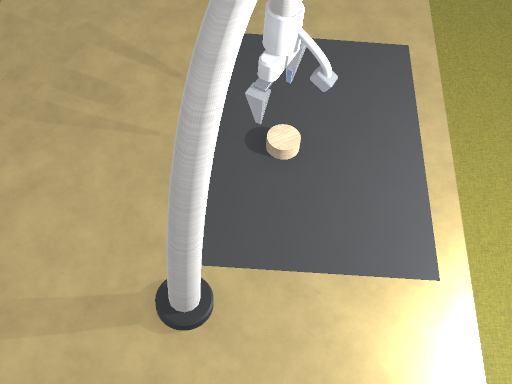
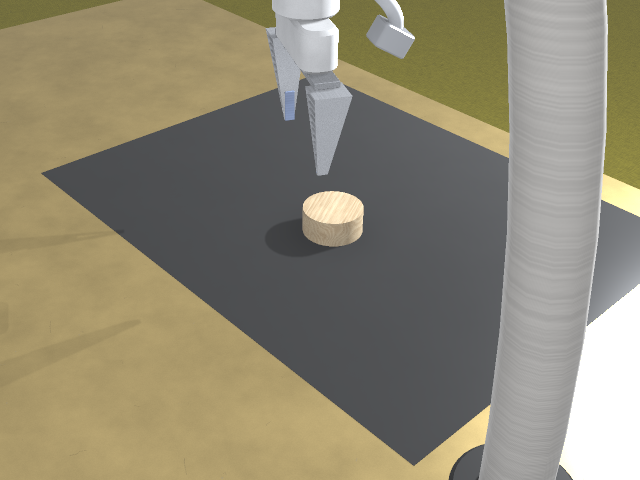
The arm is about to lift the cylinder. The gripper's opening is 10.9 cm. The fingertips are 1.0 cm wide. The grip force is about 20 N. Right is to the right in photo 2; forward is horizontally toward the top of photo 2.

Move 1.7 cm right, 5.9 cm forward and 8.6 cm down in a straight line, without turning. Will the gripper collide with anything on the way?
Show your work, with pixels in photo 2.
Path of the gripper's tip: (304, 144) to (320, 189)
Height above the table: 10.0 cm to 1.4 cm
After 9.0 cm, a finger hits the cylinder at (338, 210).
Answer: Yes
